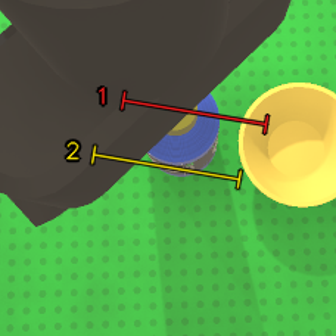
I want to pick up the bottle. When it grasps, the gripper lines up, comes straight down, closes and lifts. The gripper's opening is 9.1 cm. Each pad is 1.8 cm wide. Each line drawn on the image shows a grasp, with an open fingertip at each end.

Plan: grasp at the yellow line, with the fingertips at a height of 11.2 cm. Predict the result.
The fingers miss it, and close on air.
